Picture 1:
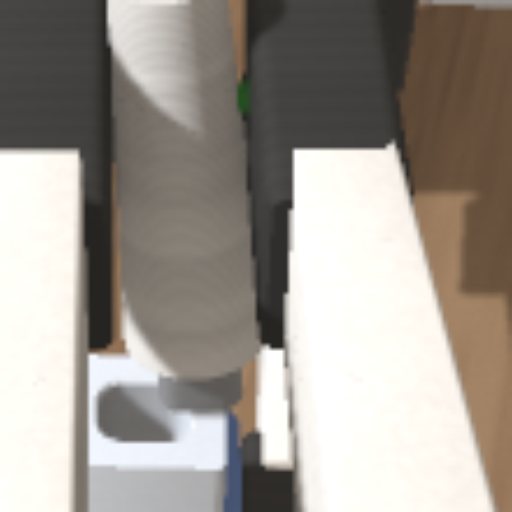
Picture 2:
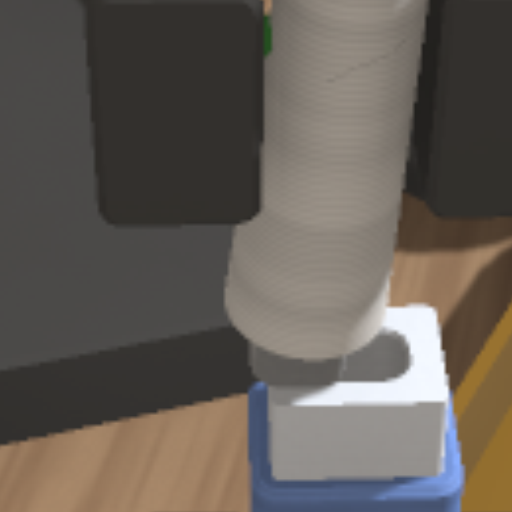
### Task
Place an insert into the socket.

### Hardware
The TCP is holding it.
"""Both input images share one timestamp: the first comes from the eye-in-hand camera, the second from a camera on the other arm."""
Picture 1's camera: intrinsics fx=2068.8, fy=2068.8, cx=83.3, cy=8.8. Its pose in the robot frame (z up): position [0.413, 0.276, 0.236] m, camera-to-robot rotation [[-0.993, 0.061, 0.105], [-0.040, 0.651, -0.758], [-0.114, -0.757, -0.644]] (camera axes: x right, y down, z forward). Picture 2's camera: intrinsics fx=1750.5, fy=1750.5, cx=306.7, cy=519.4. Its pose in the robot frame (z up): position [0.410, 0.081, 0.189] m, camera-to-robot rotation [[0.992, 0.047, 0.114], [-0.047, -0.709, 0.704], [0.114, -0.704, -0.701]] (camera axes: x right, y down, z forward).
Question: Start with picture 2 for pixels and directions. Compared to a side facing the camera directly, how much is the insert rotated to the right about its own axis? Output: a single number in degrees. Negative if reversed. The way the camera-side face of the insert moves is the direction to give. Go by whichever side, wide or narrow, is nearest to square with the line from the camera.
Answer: 10

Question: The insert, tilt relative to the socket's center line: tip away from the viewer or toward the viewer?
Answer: away

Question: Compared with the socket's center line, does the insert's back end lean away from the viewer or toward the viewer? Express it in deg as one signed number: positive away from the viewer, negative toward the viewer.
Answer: -7

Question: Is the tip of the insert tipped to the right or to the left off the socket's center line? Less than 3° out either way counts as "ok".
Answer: left

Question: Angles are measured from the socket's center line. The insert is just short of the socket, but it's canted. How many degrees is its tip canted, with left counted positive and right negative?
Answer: +6°

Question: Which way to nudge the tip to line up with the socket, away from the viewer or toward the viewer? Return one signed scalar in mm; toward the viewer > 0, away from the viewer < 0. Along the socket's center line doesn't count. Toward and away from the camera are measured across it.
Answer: -1.8

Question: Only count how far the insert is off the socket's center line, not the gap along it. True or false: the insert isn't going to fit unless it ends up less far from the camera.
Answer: False

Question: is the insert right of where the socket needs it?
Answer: no

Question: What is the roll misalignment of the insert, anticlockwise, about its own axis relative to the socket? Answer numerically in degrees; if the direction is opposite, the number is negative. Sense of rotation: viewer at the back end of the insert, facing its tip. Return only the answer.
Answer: 2

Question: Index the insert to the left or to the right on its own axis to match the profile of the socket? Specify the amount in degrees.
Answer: 2° left
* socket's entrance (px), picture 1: (145, 410)
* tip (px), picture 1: (201, 390)
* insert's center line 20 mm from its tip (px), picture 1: (183, 185)
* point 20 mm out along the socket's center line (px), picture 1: (149, 230)
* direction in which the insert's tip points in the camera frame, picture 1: [0.09, 0.83, 0.54]
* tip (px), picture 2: (296, 363)
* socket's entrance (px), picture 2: (355, 354)
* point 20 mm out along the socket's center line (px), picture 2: (363, 106)
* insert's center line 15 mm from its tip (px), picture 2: (320, 201)
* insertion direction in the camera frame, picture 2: [-0.01, 0.71, 0.71]
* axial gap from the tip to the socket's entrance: 0.6 mm
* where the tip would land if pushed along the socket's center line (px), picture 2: (296, 370)
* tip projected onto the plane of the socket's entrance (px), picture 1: (200, 395)
